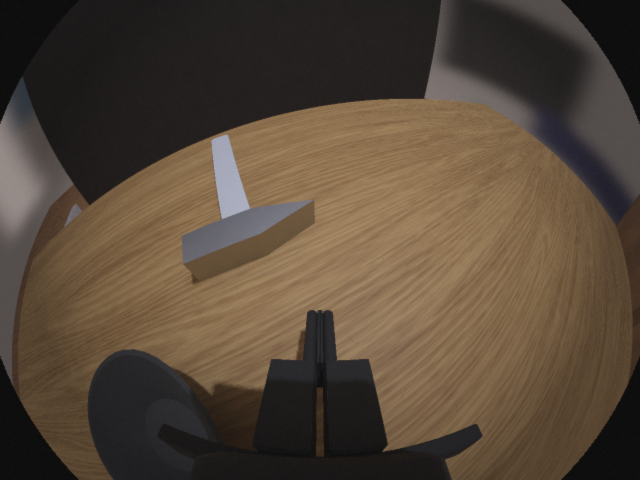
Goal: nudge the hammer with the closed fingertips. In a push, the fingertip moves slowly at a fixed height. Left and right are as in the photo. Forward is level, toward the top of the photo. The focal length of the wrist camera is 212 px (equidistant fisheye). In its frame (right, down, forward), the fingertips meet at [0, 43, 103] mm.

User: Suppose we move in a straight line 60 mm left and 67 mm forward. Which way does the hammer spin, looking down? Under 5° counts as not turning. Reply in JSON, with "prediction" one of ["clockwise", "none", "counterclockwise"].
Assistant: {"prediction": "none"}

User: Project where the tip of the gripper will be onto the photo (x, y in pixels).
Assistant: [235, 224]
